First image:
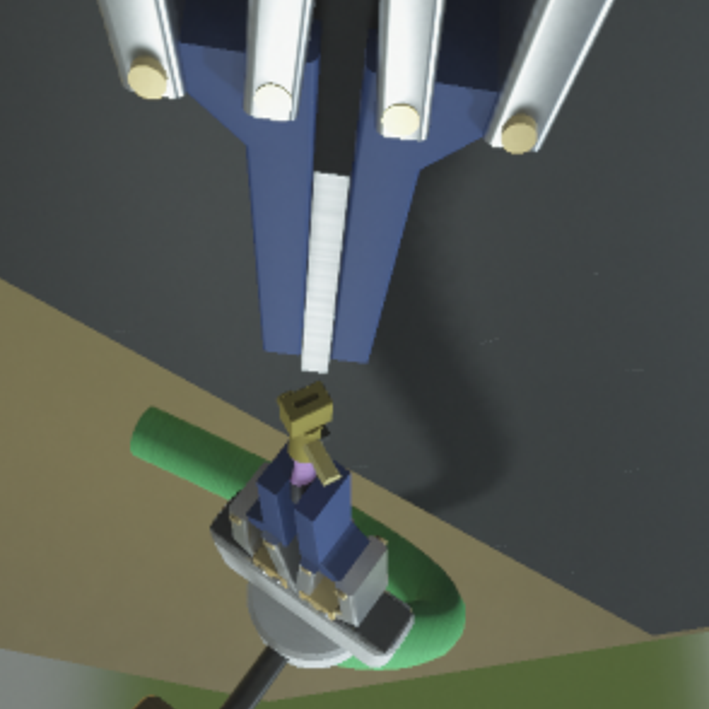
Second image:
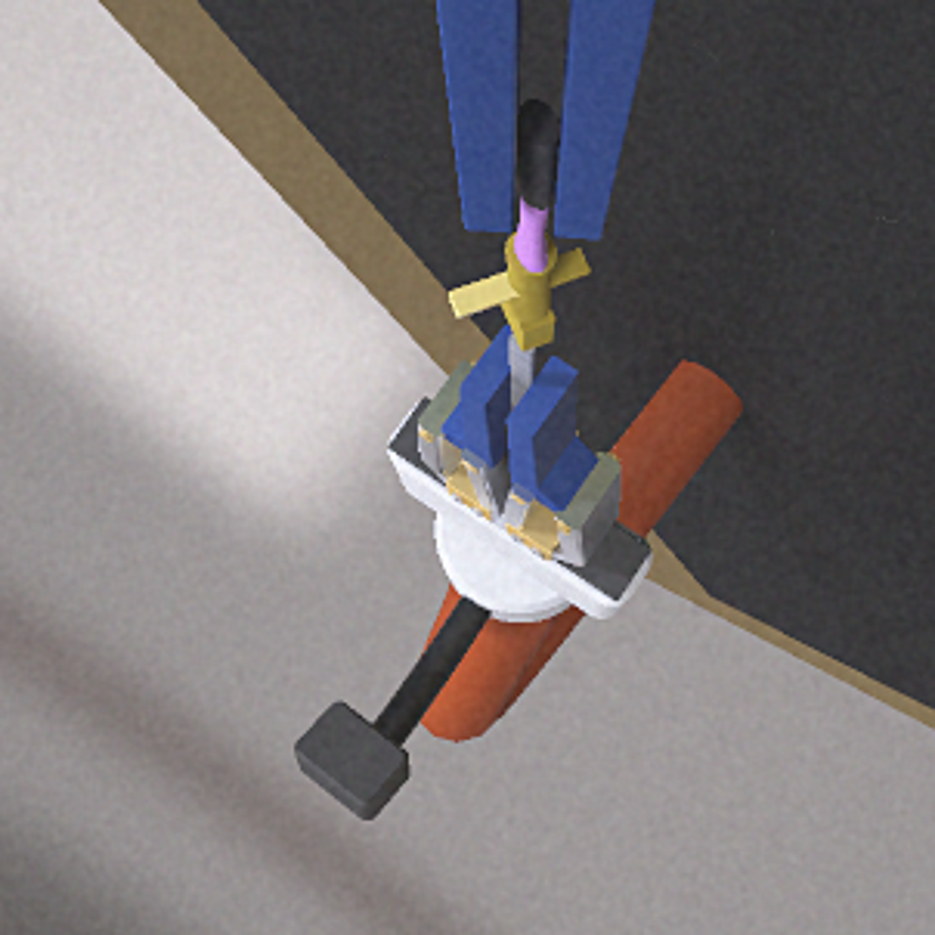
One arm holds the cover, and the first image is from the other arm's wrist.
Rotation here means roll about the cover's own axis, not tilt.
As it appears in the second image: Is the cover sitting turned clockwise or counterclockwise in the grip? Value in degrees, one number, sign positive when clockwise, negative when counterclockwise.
-26
